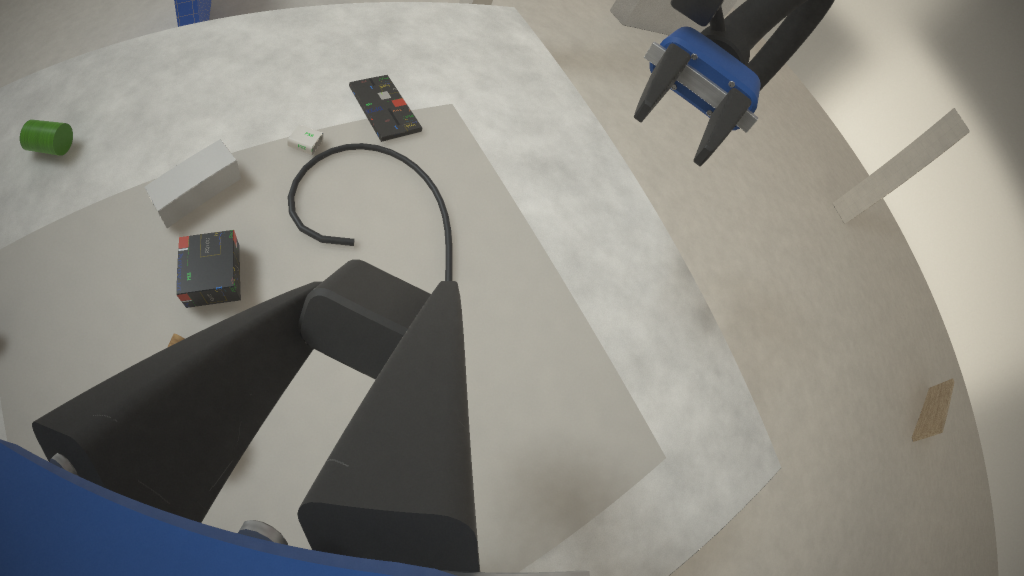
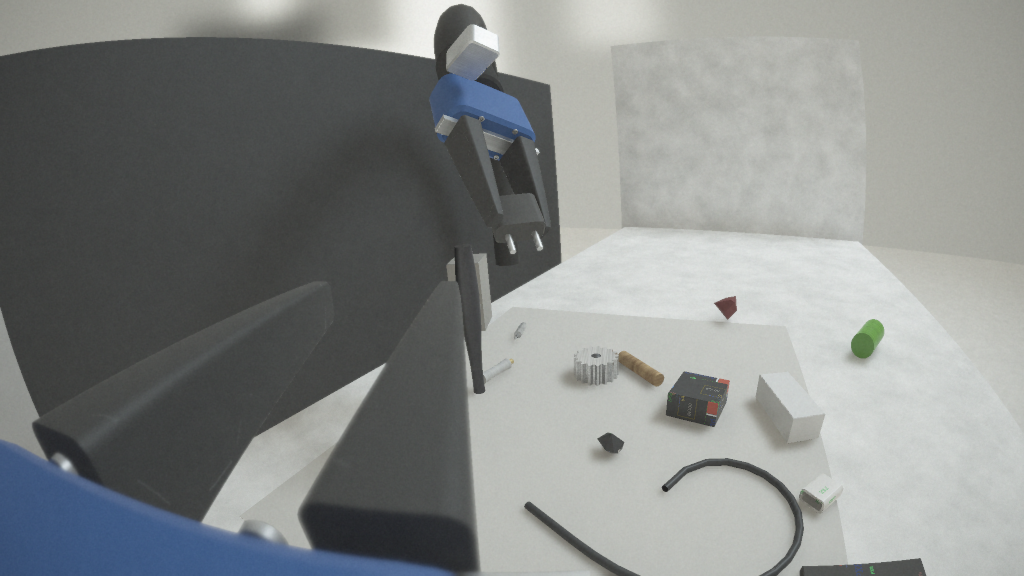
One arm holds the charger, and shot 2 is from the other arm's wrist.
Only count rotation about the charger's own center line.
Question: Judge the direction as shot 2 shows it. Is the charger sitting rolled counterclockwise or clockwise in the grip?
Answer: Counterclockwise
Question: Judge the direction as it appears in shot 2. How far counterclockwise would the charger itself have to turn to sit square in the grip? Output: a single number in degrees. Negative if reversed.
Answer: -27
